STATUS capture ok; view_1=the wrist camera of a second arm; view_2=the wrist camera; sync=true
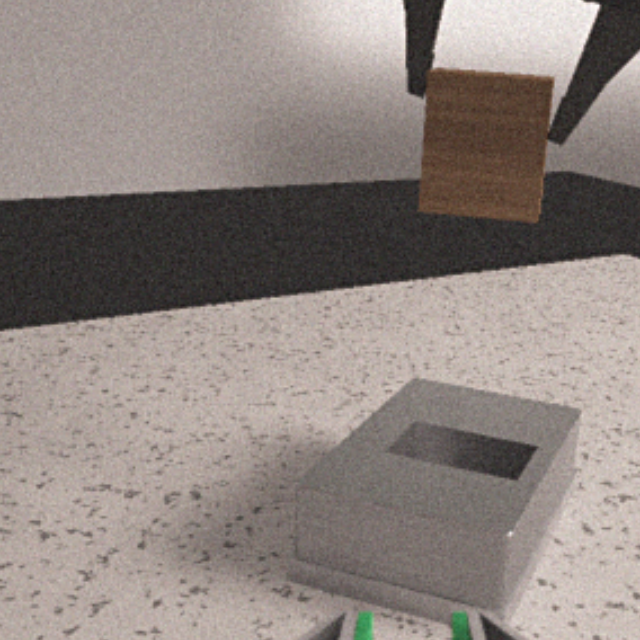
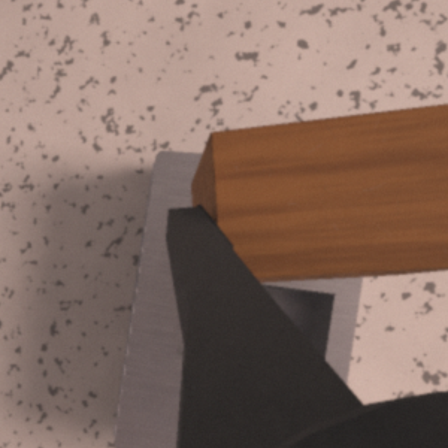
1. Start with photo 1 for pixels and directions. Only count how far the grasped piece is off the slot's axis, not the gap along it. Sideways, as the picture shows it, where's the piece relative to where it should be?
Too far left
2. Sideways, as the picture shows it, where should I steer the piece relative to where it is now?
Further right
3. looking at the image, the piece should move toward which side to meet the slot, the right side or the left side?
the right side
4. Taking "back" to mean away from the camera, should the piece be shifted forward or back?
forward
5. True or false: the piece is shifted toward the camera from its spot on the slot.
False
